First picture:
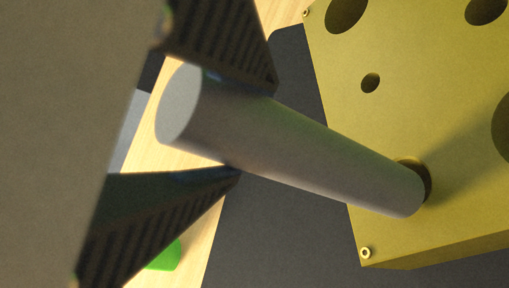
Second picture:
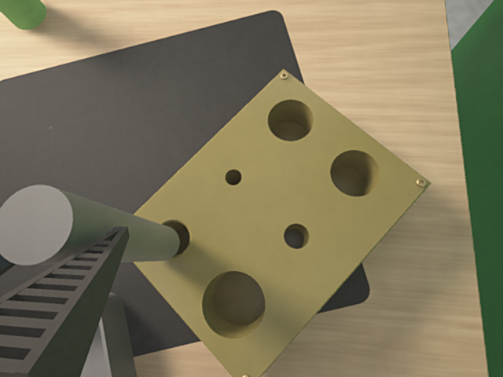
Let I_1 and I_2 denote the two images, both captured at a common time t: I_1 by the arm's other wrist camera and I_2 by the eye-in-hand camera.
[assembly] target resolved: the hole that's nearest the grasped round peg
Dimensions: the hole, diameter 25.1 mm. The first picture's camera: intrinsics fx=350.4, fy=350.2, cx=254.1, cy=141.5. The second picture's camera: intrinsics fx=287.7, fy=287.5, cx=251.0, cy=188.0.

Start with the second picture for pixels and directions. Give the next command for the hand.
Tilt the grasped round peg's tail end 2.8° to the far side, pivoting on its leading end. Shift the grasped round peg 4.4 mm toward the top of the picture and 3.6 mm to the near side. Then slide it straight in.
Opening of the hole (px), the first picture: (403, 183)
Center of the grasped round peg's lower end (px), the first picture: (398, 192)
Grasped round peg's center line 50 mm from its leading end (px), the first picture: (331, 165)
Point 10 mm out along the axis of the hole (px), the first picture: (392, 179)
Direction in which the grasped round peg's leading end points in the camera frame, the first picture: [0.75, 0.29, 0.59]
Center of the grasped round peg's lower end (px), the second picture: (162, 243)
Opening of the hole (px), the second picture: (172, 238)
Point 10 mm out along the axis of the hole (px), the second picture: (167, 237)
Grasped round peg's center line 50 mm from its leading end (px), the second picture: (130, 238)
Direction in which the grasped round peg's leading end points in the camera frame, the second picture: [0.03, 0.24, 0.97]
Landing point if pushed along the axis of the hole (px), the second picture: (166, 243)
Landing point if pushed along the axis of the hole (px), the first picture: (406, 195)

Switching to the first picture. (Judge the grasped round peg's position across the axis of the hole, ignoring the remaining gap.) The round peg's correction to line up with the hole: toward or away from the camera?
Away
